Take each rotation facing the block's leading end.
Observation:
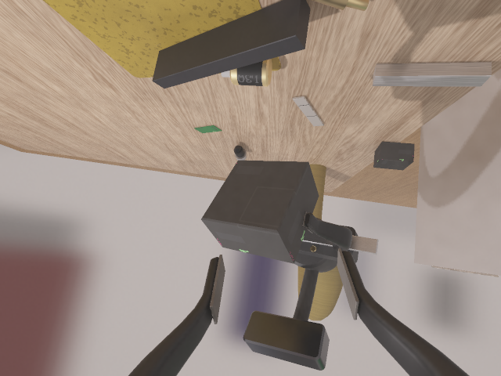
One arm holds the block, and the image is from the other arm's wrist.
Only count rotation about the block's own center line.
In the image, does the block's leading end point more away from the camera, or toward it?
toward
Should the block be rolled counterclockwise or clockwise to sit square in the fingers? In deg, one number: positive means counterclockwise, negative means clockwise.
2
